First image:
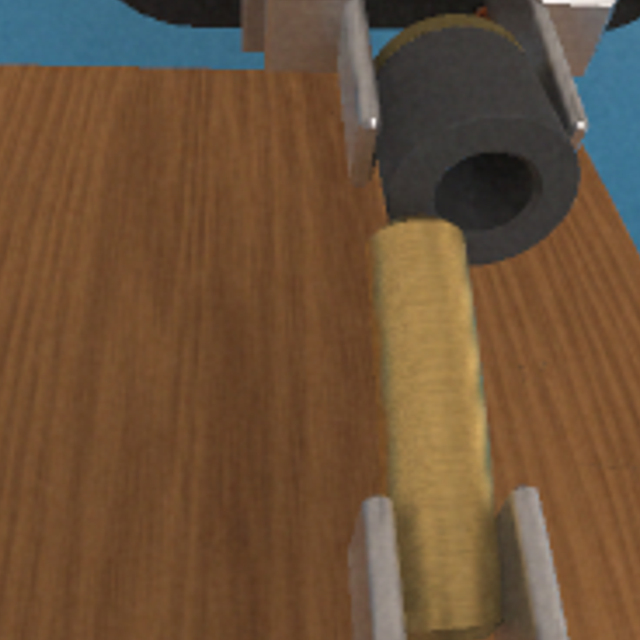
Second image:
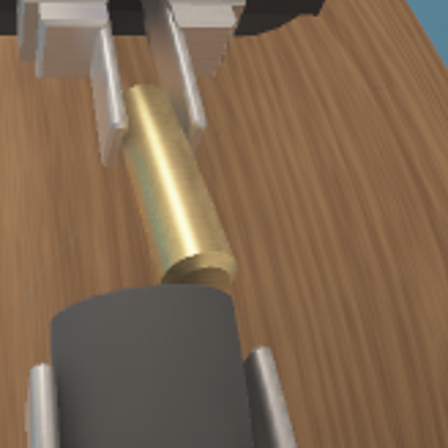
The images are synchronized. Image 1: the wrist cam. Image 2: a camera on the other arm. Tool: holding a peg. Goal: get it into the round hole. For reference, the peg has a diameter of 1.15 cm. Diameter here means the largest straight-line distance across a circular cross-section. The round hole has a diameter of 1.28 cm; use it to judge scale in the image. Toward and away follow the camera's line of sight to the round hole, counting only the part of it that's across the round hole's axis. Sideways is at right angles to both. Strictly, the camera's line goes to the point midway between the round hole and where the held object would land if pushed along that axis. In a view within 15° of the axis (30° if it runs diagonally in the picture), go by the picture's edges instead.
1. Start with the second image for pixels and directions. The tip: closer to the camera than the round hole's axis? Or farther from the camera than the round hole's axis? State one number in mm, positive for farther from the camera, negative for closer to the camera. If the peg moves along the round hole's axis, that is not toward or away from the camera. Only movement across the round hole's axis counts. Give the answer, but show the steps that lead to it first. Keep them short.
The second image: tip at [201, 286], round hole at [141, 315]
The first image: tip at [413, 232], round hole at [486, 197]
Let g be the gap along the axis, d the offset away from the second image's camera, and s the offset to the right in the second image
s ≈ 8.7 mm
In the second image it looks 2.9 mm out along the axis: 0.96 g - 0.29 d + 0.02 s = 2.9
In the first image it looks 1.0 mm out along the axis: 0.7 g + 0.53 d - 0.48 s = 1.0
Solving: g = 4.1 mm, d = 4.3 mm
Answer: 4.3

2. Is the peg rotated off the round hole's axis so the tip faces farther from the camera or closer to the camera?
closer

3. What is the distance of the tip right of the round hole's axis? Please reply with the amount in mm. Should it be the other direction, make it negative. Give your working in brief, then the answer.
Tip at [201, 286], round hole at [141, 315]
Gap along the axis ≈ 4.2 mm
Pushed straight in, it lands at [205, 314]
Its miss has a component of 63.6 px right
Scale that way ≈ 7.34 px/mm
Offset = 63.6 / 7.34 = 8.7 mm
Answer: 8.7
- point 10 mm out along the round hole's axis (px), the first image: [505, 256]
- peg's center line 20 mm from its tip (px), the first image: [430, 398]
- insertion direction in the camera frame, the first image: [0.02, -0.61, 0.79]
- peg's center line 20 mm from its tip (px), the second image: [171, 193]
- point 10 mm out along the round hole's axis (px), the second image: [134, 248]
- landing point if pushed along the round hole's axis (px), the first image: [408, 208]

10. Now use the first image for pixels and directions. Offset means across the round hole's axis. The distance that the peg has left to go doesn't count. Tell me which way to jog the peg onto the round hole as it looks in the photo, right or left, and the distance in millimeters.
Right, 9.5 millimeters

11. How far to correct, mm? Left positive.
-9.5 mm

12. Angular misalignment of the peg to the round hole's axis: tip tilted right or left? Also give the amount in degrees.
6 degrees right

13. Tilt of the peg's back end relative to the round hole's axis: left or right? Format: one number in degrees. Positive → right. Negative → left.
-6
